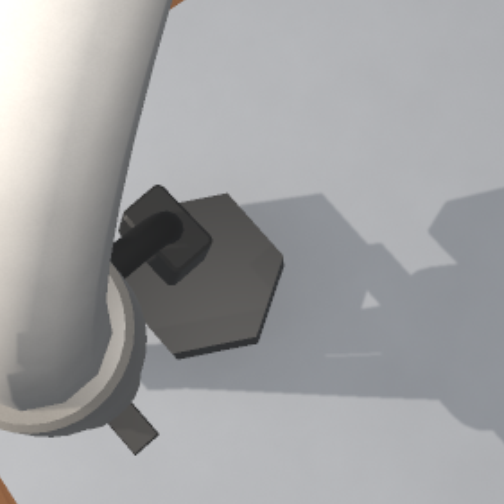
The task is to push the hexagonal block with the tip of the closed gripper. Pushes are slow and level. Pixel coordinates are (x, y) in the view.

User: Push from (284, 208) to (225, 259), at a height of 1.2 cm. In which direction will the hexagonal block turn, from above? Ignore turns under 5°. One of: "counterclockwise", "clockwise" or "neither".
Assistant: neither
